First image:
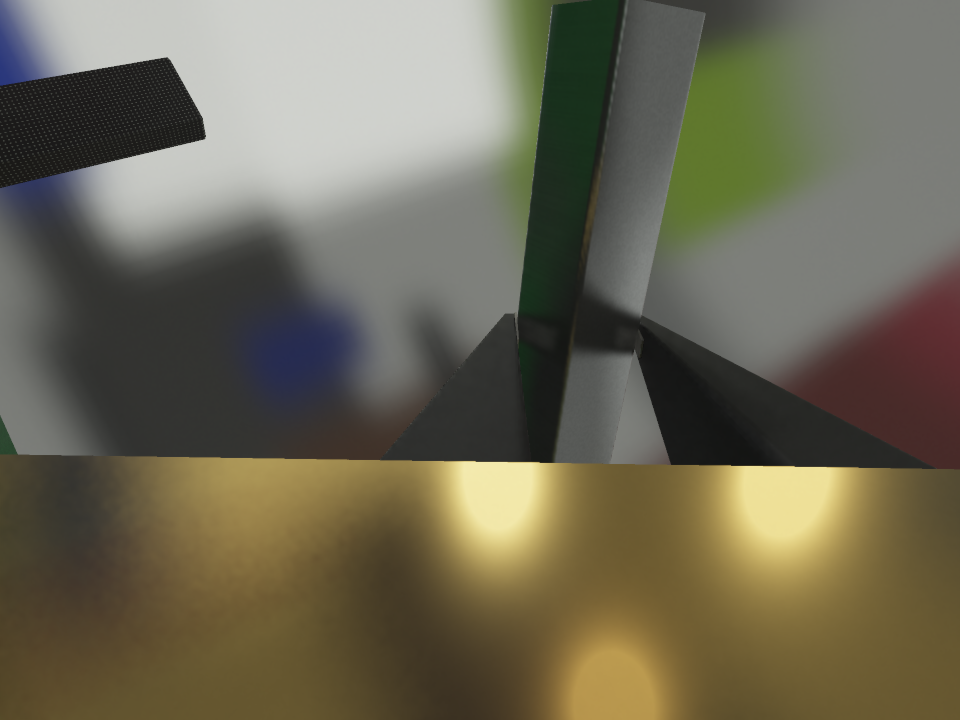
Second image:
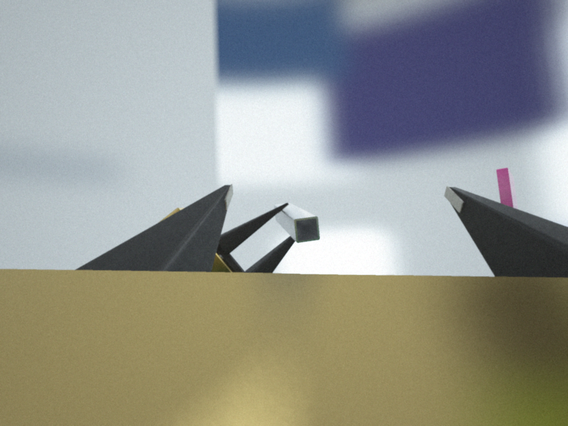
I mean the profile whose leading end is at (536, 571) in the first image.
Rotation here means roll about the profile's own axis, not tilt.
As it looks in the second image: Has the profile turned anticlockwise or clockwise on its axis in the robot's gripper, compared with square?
clockwise
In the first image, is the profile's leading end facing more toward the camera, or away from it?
away
